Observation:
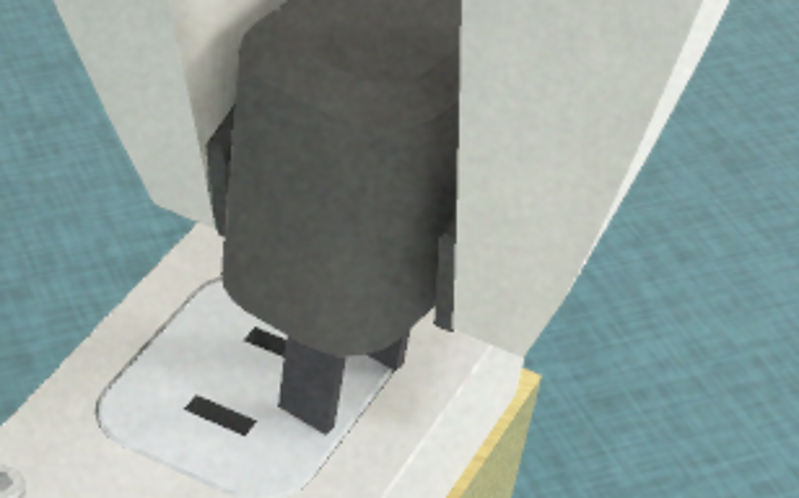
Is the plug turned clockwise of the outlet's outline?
Yes.

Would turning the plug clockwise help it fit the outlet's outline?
No.

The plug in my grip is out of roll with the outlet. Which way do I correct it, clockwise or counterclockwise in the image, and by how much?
Counterclockwise, by 8°.

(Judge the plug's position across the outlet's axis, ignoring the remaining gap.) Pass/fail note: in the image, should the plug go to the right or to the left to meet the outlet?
To the left

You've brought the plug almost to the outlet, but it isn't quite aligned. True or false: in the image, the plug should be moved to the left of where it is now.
True

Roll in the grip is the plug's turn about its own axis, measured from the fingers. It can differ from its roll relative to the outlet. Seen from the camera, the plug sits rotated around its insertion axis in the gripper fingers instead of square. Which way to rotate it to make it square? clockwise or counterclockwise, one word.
counterclockwise

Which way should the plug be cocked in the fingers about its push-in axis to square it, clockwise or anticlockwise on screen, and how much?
anticlockwise, 8°

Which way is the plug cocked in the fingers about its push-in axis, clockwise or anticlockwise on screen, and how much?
clockwise, 8°

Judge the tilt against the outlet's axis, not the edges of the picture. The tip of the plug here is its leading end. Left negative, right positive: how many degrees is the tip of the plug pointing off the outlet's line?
-2°
